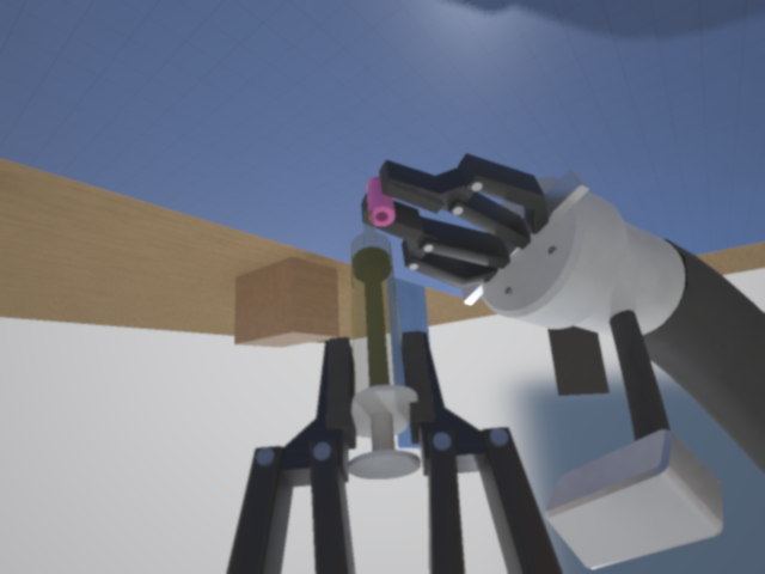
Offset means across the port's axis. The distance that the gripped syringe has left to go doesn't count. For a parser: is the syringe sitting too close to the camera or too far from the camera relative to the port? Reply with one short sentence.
It is too close to the camera.

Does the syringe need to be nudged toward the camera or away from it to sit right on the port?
Away from it

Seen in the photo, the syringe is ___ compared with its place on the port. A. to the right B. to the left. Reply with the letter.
B

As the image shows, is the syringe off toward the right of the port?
No
